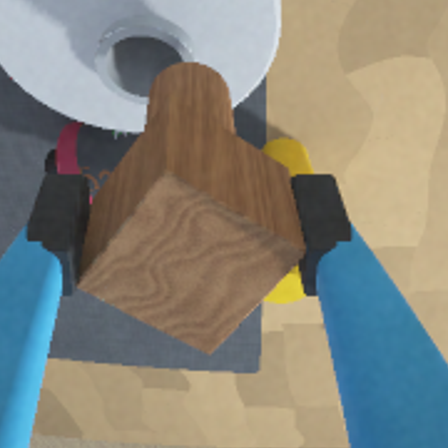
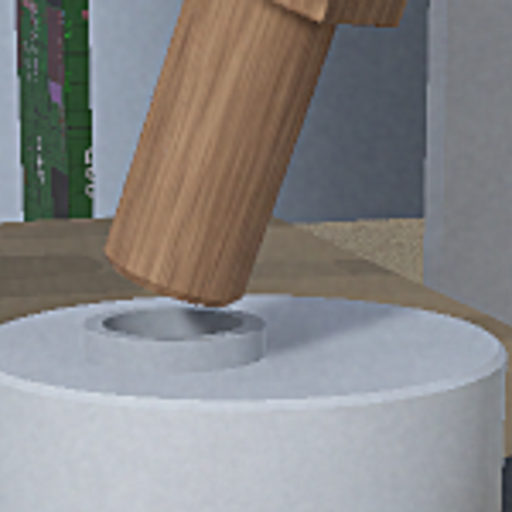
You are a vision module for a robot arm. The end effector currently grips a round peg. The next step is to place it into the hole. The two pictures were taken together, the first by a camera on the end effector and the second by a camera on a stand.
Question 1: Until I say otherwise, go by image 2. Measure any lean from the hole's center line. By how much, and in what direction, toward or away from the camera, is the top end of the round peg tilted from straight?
3° toward the camera
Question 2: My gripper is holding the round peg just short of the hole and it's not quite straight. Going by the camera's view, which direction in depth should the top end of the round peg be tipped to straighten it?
Away from the camera
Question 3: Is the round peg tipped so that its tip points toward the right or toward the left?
Its tip points toward the left.
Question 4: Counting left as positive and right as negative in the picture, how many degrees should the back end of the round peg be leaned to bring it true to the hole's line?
19°
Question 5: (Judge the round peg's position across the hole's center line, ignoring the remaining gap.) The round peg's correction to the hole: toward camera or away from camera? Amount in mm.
Away from camera, 16 mm.
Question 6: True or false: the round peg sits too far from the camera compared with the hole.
False
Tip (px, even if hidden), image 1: [189, 97]
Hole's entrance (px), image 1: [145, 67]
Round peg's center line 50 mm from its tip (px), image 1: [189, 177]
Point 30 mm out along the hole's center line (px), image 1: [130, 132]
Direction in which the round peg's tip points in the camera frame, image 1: [0.00, -0.39, 0.92]
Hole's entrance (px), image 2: [173, 322]
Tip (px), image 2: [170, 283]
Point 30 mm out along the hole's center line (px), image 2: [170, 155]
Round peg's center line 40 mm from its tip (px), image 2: [243, 62]
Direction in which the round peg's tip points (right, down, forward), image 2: [-0.33, 0.86, 0.40]
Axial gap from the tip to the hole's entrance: 10 mm
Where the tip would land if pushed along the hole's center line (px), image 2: [171, 339]
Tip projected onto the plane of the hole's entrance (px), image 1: [192, 76]
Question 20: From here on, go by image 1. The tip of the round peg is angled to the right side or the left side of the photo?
It is angled to the left side.
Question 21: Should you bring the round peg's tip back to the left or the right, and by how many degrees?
The right, 3°
